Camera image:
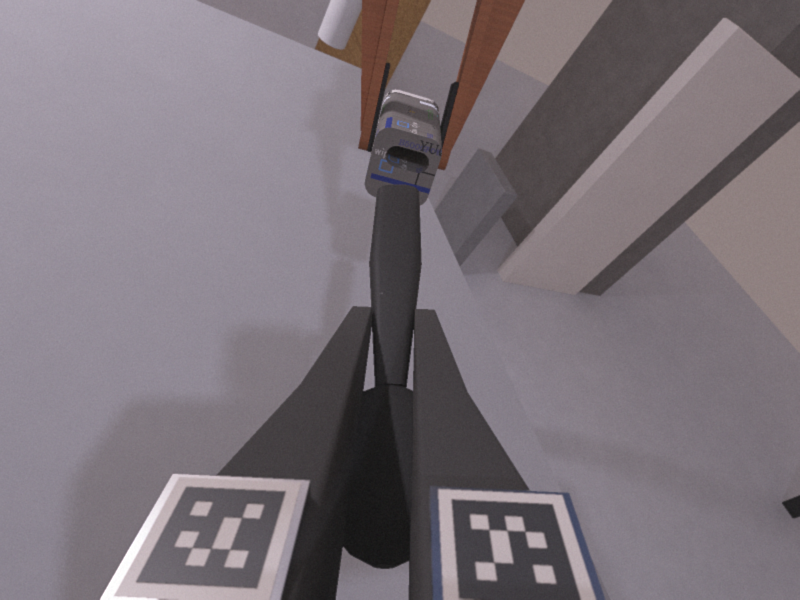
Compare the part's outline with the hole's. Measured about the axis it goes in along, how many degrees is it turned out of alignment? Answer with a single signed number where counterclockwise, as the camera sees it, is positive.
+14 degrees

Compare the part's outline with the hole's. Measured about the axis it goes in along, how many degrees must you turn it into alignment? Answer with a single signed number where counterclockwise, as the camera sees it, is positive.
-14 degrees

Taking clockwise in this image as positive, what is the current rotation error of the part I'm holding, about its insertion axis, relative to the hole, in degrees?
-14°

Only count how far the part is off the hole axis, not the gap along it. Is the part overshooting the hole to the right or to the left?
left

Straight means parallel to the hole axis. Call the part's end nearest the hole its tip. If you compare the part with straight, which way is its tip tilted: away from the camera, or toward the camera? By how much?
Toward the camera, 2 degrees

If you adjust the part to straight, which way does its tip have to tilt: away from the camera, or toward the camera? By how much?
Away from the camera, 2 degrees

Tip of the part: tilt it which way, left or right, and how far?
2° to the right

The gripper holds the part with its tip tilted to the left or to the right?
The tip is tilted to the left.

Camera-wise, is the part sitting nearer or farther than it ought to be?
farther
